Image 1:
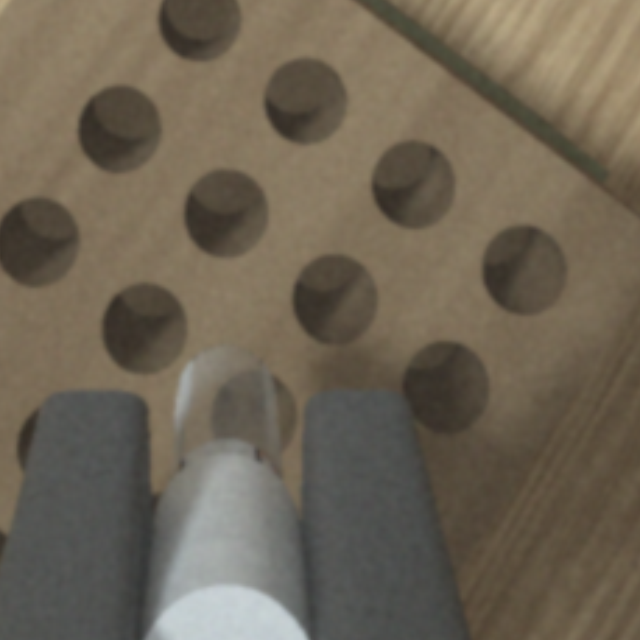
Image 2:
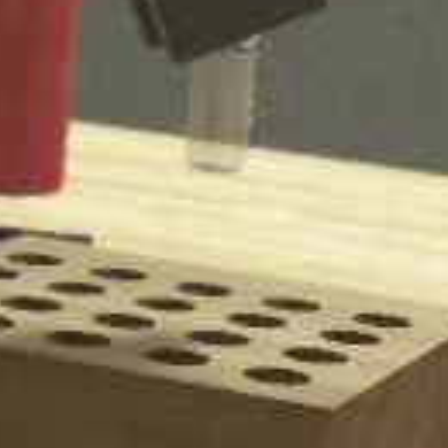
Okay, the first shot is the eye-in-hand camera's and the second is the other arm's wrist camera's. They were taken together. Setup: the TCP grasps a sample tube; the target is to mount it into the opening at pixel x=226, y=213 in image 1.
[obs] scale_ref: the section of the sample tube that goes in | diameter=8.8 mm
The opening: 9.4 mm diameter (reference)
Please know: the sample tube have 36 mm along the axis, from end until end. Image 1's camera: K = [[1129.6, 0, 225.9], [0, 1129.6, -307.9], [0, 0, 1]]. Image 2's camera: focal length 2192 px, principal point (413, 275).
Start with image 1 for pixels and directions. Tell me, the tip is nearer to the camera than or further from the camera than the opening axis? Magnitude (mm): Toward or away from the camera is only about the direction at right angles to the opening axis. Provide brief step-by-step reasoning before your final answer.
Image 1: tip at (226, 393), opening at (226, 213)
Image 2: tip at (214, 168), opening at (256, 320)
Let g be the gap along the axis, d the offset away from image 1's camera, and s the offset to the right in image 1
s ≈ 0.0 mm
In image 1 it looks 14.6 mm out along the axis: 0.28 g + 0.96 d = 14.6
In image 2 it looks 21.4 mm out along the axis: 0.98 g - 0.06 d - 0.21 s = 21.4
Solving: g = 22.4 mm, d = 8.7 mm
So: 8.7 mm further

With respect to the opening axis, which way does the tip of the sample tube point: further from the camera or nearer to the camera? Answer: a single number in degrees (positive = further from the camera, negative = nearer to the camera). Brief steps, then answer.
If it were straight, the sample tube would be seen about 23° from end-on
It's seen about 23° from end-on
Its rear end leans 23 - 23 = 0°
So: 0
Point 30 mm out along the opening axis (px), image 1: (226, 323)
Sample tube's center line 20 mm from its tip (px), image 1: (226, 522)
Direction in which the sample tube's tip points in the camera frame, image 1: [0.00, 0.15, 0.99]
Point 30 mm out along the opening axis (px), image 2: (276, 121)
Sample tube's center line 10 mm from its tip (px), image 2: (220, 100)
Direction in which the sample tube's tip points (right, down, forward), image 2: [-0.11, 0.98, 0.19]
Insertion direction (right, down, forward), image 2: [-0.11, 0.98, 0.19]
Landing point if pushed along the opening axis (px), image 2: (200, 318)
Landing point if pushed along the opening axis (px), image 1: (226, 297)

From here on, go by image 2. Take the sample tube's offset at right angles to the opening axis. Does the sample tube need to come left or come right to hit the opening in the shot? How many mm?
Right, 8.3 mm

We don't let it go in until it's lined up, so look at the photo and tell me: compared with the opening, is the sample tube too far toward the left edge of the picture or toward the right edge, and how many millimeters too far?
Toward the left edge, 8.3 mm
